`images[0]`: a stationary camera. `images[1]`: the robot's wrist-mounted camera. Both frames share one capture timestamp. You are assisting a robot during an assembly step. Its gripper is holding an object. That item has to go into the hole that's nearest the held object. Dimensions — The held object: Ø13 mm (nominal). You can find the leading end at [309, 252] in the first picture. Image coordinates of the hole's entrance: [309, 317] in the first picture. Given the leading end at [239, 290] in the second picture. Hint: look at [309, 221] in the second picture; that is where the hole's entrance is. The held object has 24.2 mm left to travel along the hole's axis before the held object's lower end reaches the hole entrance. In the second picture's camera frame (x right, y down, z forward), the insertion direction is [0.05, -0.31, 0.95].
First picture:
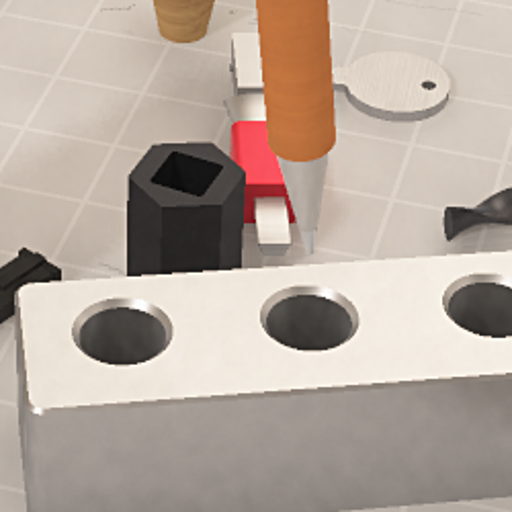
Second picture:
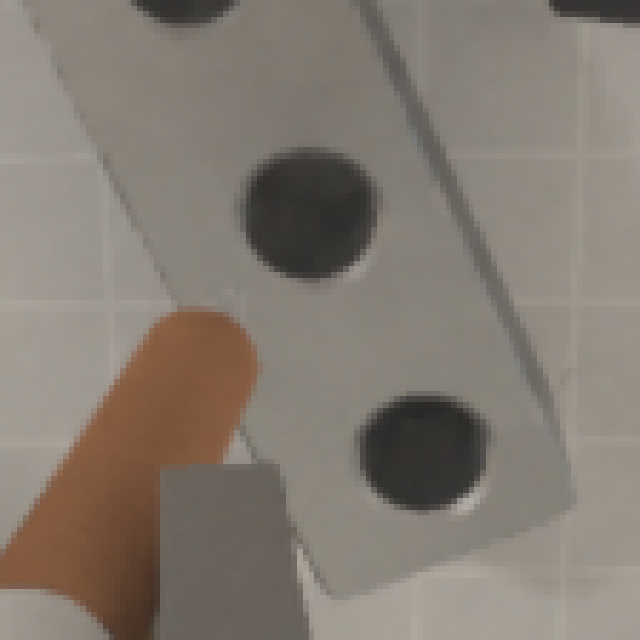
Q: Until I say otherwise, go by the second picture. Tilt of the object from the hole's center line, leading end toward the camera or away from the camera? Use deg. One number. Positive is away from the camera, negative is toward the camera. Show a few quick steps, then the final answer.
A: Leading end at [239, 290]
50 mm back along its center line: [163, 429]
If it were straight, that would be at [212, 471]
The difference has a component of 35.6 px toward the camera
At about 9.14 px/mm, that's 35.6 / 9.14 = 3.9 mm
Its back end leans asin(3.9 / 50) = 4° that way, so its leading end points away from the camera
=> 4
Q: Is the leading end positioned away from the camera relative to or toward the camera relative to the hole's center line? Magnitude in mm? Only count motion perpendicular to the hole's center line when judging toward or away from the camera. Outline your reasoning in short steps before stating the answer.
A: The second picture: leading end at [239, 290], hole at [309, 221]
The first picture: leading end at [309, 252], hole at [309, 317]
Let g be the gap along the axis, d the offset away from the second picture's camera, and s the offset to the right in the second picture
s ≈ -8.0 mm
In the second picture it looks 8.9 mm out along the axis: 0.32 g + 0.95 d + 0.05 s = 8.9
In the first picture it looks 12.9 mm out along the axis: 0.75 g - 0.2 d + 0.63 s = 12.9
Solving: g = 24.3 mm, d = 1.6 mm
=> away, 1.6 mm
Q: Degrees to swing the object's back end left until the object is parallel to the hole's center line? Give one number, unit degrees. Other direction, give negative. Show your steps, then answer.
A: Leading end at [239, 290]
50 mm back along its center line: [163, 429]
If it were straight, that would be at [212, 471]
The difference has a component of 52.5 px left
At about 10.29 px/mm, that's 52.5 / 10.29 = 5.1 mm
Its back end leans asin(5.1 / 50) = 6° that way, so its leading end points right
=> -6
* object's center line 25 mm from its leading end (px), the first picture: [303, 157]
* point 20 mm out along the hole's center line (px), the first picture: [315, 243]
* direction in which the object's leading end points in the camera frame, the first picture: [0.06, 0.77, 0.64]
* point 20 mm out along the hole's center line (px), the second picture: [306, 273]
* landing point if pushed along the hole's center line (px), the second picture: [248, 226]
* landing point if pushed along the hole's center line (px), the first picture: [303, 343]
